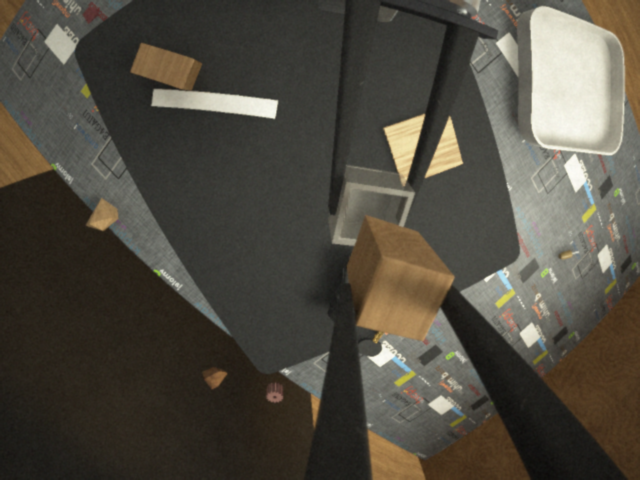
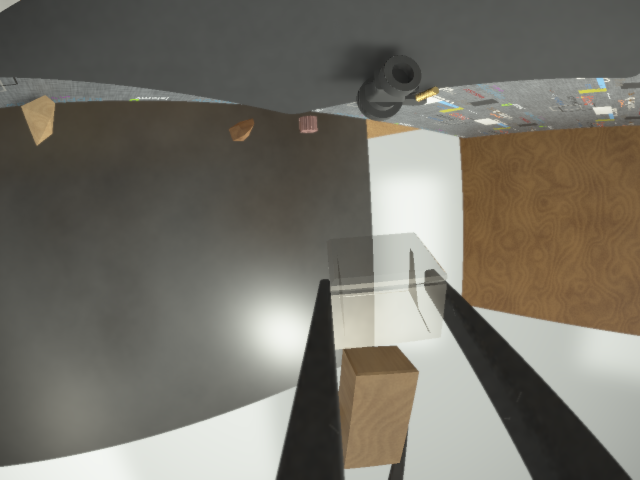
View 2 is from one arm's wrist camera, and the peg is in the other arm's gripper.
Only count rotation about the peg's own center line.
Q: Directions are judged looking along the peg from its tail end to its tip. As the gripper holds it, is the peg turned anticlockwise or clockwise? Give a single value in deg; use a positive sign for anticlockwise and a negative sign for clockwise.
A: -23
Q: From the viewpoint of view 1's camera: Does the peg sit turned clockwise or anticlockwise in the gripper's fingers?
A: Clockwise
